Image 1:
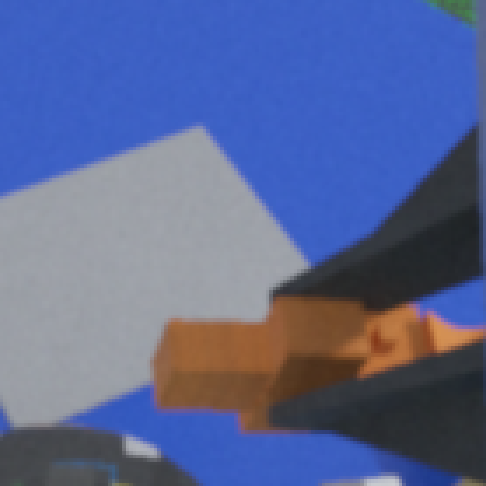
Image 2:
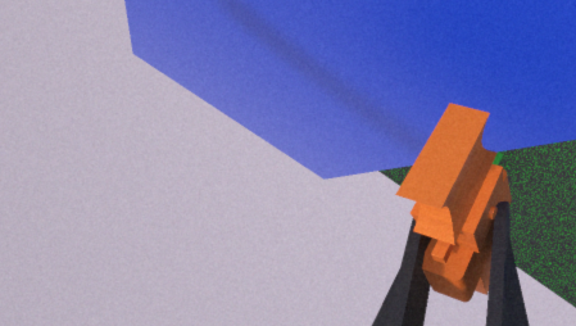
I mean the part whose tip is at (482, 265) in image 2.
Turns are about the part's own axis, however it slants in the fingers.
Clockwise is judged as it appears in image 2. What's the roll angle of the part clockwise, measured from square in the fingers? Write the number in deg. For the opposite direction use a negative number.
19
